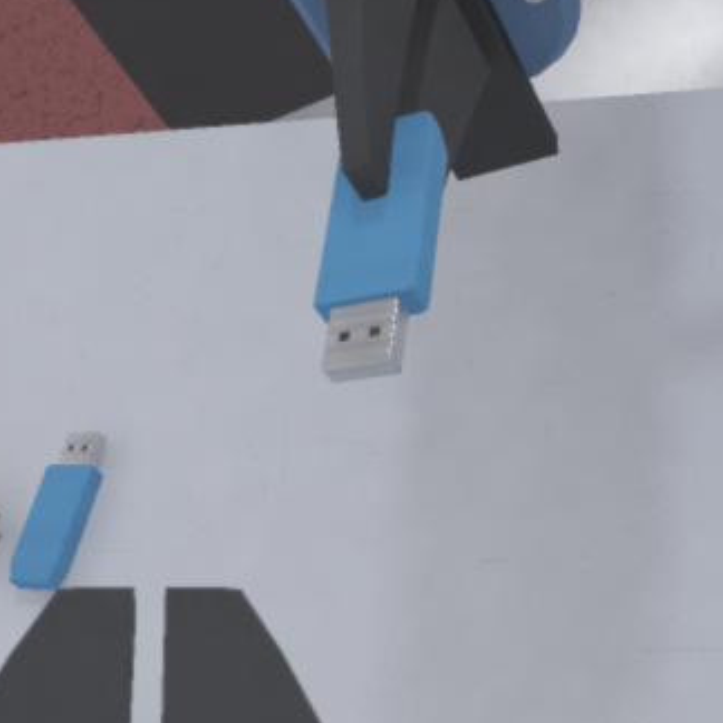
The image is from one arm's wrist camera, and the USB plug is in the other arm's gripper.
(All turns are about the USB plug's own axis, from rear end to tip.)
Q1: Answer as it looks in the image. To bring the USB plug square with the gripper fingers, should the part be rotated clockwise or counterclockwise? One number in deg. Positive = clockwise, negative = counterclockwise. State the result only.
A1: -0.2

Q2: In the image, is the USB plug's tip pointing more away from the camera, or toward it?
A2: toward
